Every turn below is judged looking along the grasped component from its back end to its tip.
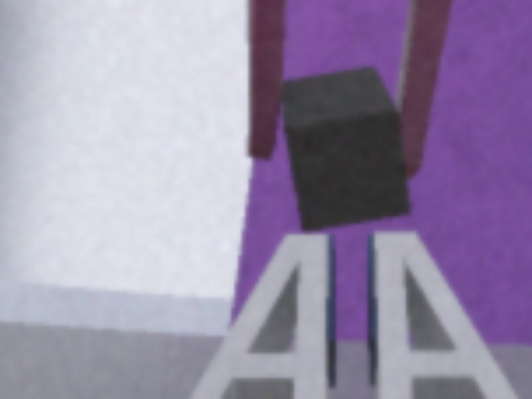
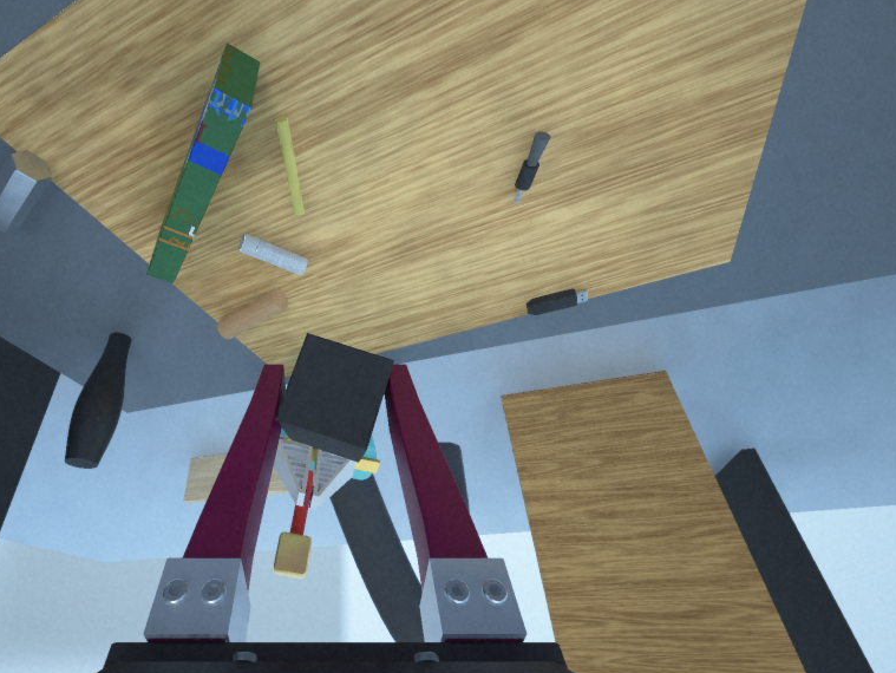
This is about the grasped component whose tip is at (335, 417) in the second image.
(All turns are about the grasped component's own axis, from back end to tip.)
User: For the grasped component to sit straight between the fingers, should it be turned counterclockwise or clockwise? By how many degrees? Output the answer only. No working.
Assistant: counterclockwise, 18.4°

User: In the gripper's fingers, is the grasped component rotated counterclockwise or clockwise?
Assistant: clockwise
